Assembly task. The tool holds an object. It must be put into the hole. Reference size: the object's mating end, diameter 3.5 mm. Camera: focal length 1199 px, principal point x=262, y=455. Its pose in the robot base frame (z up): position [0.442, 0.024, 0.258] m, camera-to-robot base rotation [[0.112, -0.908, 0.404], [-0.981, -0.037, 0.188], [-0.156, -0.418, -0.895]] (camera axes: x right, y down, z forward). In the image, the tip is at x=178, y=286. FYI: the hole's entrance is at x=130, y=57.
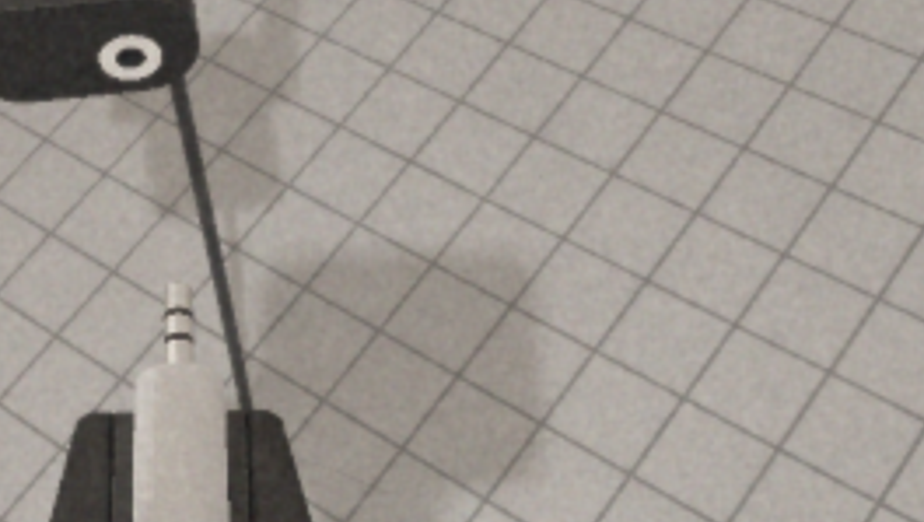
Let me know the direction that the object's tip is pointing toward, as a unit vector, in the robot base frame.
[0.99, 0.16, -0.05]
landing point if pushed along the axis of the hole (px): x=156, y=97

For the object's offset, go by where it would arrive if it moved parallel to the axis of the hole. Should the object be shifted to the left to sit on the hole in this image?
Yes

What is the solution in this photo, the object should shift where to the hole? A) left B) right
A

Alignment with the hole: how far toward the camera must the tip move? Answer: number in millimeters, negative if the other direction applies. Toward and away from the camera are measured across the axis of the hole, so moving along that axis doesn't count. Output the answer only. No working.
7.7

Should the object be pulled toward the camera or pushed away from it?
pulled
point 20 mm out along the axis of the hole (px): x=145, y=195

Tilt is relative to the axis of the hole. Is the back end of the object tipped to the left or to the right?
left

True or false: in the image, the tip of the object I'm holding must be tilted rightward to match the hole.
False

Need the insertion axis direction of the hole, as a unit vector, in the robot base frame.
[0.97, 0.23, 0.07]
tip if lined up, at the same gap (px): x=152, y=254
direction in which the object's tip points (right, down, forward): [-0.04, -0.88, 0.47]

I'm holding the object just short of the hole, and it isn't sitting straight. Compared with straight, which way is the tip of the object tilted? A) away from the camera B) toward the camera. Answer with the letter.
A
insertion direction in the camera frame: [-0.13, -0.92, 0.37]
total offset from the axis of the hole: 8.1 mm
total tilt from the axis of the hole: 7.8 degrees
